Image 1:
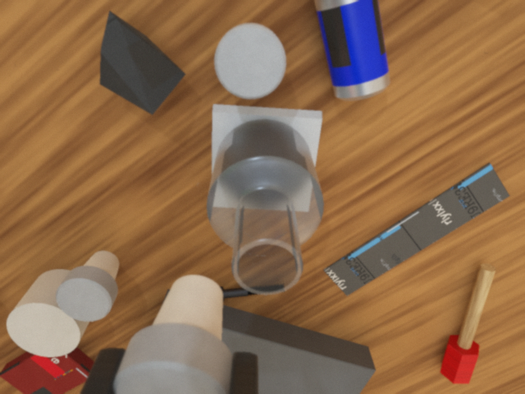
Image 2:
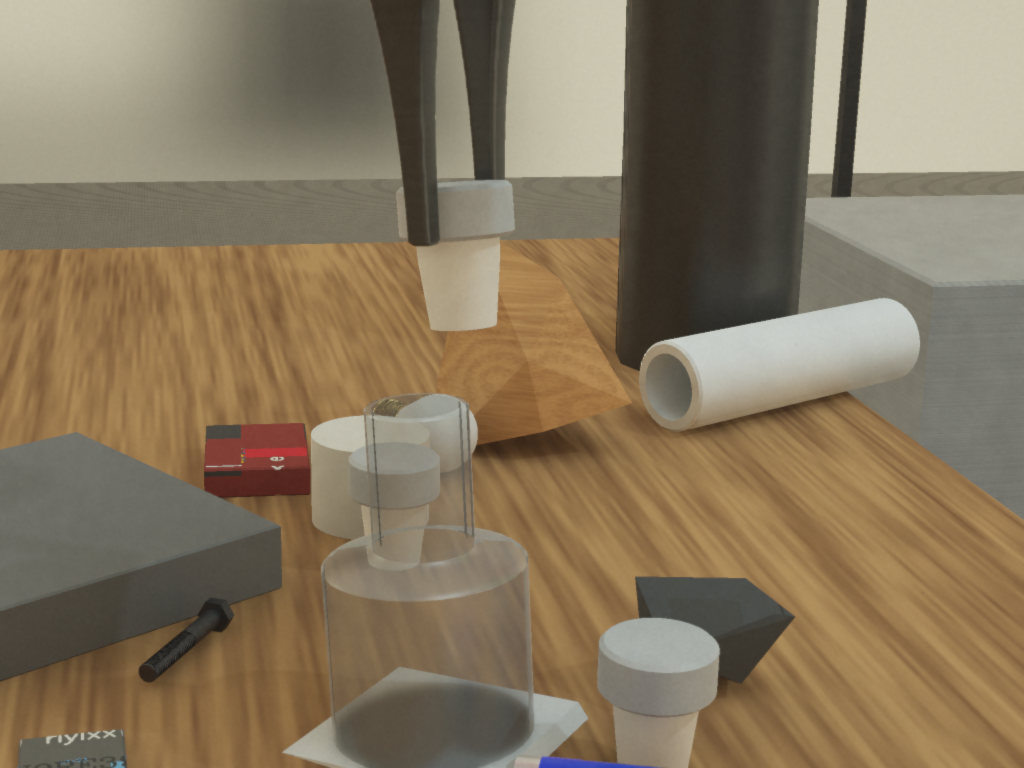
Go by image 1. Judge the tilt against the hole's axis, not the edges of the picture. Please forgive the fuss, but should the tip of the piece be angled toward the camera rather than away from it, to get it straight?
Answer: No

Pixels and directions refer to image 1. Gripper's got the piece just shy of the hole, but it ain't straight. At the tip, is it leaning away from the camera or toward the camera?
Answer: Toward

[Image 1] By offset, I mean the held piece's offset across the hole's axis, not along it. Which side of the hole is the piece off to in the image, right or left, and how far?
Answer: Left, 20.6 mm

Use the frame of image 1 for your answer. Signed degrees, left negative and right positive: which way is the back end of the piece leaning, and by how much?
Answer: -4°
